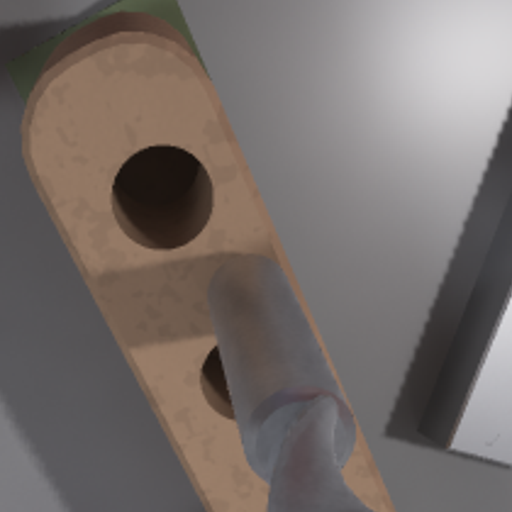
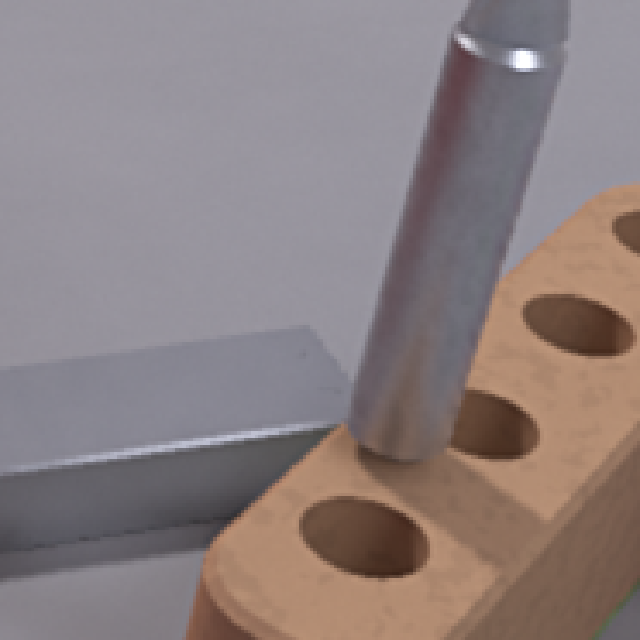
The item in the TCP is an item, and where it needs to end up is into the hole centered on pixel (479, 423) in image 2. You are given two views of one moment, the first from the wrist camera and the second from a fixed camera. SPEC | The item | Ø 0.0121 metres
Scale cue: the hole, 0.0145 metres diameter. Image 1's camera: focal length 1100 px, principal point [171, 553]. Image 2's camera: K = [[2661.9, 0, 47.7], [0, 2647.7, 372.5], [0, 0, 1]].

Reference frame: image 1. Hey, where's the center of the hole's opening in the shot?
[247, 378]
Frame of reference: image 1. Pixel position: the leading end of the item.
[247, 293]
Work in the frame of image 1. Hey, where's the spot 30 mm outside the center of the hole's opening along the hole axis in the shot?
[271, 461]
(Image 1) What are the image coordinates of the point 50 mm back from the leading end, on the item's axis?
[298, 436]
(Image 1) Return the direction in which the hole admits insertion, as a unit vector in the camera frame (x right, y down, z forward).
[-0.05, -0.50, 0.87]
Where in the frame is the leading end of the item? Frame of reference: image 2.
[394, 437]
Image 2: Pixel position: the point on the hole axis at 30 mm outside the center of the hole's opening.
[546, 204]
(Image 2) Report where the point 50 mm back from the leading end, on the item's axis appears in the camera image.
[508, 46]
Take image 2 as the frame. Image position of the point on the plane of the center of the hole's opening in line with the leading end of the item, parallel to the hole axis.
[390, 449]
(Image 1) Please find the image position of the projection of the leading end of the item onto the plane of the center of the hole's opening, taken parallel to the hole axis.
[246, 289]
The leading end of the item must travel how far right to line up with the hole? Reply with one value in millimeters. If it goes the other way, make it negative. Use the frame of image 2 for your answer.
8.9
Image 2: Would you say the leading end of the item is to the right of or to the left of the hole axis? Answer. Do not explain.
left
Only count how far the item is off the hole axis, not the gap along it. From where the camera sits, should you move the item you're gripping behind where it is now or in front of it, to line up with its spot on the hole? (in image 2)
Behind
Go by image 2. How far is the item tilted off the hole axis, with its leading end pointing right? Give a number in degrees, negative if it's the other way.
-0.4
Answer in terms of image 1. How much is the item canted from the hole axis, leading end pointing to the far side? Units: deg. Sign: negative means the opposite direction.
-0.8
